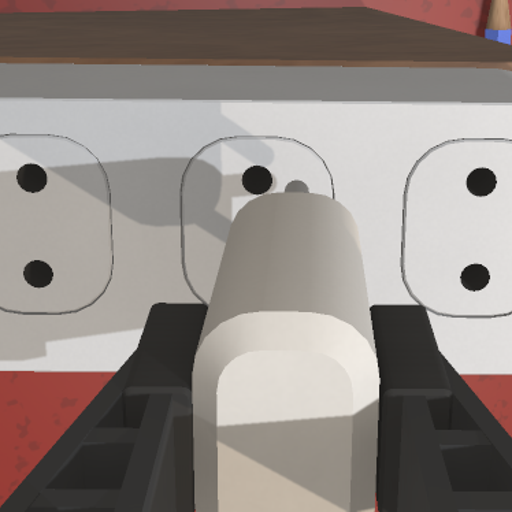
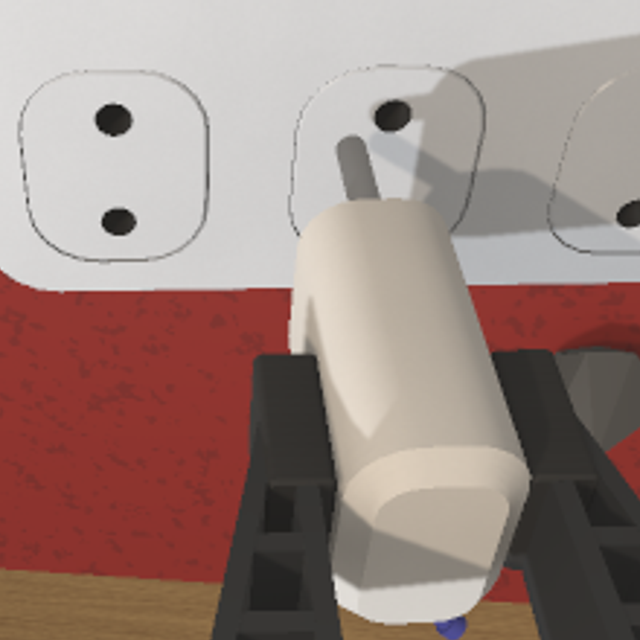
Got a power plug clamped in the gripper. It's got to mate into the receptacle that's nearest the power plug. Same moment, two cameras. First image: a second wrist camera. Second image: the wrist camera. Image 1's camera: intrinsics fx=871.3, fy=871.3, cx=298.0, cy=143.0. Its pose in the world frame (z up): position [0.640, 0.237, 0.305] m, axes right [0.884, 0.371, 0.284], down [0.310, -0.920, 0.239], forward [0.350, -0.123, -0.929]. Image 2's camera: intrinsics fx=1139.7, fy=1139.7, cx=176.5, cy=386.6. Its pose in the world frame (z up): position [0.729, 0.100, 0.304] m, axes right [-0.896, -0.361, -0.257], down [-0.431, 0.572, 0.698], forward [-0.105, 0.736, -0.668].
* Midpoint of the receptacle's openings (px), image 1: (257,228)
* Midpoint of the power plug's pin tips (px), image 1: (296,241)
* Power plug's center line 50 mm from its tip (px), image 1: (288,383)
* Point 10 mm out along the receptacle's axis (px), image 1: (255,247)
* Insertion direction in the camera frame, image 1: [-0.01, -0.25, 0.97]
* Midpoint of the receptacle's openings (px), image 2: (384,169)
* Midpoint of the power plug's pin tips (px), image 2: (343,199)
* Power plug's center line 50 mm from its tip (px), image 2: (403,451)
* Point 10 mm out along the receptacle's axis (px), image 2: (394,208)
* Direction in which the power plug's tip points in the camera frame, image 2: [-0.04, -0.72, 0.69]
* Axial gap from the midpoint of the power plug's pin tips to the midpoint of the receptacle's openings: 0.72 cm
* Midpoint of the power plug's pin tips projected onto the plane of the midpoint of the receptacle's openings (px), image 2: (337,170)
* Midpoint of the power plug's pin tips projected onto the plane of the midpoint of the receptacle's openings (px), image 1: (296,227)
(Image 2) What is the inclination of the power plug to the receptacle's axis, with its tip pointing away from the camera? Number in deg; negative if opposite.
-0.4
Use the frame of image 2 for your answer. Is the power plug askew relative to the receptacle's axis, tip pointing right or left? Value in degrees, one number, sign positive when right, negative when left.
-1.3
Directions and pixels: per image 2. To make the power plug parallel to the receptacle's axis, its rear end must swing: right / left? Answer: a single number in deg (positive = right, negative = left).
-1.3
